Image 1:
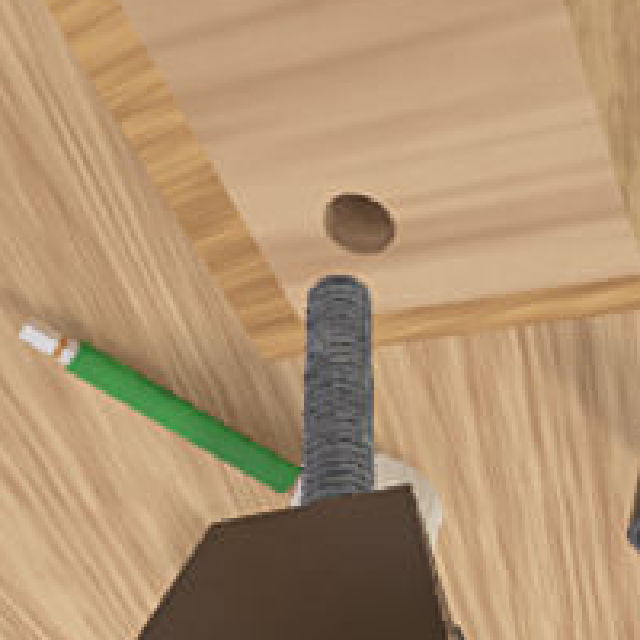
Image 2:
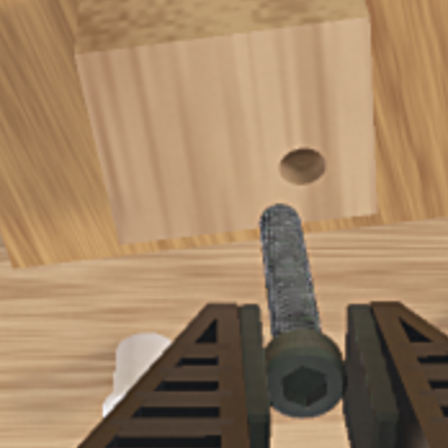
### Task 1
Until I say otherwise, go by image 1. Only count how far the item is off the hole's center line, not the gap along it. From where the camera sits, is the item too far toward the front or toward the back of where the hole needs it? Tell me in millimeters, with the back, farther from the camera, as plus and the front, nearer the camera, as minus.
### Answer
-6.8 mm
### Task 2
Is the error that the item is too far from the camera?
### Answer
No
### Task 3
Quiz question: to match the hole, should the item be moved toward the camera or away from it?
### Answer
Away from it
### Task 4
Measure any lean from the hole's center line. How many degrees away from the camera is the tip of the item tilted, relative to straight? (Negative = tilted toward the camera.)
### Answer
10°
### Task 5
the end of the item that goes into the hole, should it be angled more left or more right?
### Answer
right
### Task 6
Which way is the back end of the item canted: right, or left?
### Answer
It's canted right.
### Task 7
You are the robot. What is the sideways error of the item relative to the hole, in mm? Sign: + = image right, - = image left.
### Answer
+0.7 mm
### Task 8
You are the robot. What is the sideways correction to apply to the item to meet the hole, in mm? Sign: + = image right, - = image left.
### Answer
-0.7 mm
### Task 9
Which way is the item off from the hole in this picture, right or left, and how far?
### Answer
Right, 0.7 mm
